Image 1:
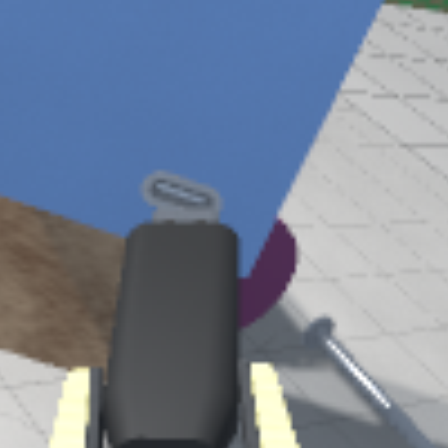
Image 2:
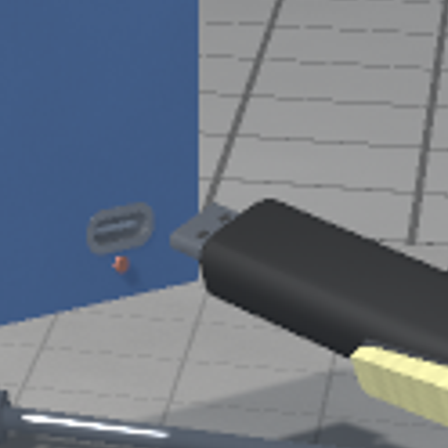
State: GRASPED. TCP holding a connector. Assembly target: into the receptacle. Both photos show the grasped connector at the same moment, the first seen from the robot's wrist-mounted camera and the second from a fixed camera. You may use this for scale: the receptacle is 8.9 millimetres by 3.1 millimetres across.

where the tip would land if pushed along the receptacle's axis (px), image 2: x=113, y=203
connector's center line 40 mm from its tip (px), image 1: x=167, y=446
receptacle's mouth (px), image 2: x=120, y=228
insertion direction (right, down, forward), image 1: [-0.02, -0.42, 0.91]
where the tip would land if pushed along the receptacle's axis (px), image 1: x=183, y=173

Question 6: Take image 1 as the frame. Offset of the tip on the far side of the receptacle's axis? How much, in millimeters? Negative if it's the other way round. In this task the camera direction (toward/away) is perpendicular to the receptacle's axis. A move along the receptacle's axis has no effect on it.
-3.4

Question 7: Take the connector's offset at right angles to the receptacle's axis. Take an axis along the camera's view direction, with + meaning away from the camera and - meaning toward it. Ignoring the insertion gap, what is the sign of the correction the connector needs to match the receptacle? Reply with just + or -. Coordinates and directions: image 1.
+

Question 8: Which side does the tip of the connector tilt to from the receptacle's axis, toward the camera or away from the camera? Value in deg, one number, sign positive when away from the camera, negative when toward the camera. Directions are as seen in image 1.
-5

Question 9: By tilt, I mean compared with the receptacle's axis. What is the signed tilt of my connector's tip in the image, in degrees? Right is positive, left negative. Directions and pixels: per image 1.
5°

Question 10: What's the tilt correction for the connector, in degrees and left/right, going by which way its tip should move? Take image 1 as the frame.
5° left
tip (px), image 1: x=186, y=216

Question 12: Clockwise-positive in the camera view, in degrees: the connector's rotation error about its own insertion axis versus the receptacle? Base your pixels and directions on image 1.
-24°

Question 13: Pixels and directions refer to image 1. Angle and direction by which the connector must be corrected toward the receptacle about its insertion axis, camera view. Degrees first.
24° clockwise
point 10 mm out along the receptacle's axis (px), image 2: x=187, y=247
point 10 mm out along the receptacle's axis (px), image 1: x=183, y=232
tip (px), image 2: x=193, y=225

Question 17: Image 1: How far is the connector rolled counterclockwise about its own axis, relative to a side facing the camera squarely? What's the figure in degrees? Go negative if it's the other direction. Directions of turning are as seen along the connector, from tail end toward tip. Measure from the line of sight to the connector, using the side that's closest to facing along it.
5
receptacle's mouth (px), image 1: x=181, y=196
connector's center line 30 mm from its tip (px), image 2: x=404, y=318
